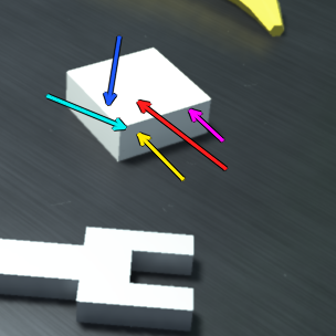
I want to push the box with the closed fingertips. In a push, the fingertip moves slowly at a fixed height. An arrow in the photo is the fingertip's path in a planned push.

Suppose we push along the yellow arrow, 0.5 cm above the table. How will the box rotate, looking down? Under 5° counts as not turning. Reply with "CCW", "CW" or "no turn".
CW
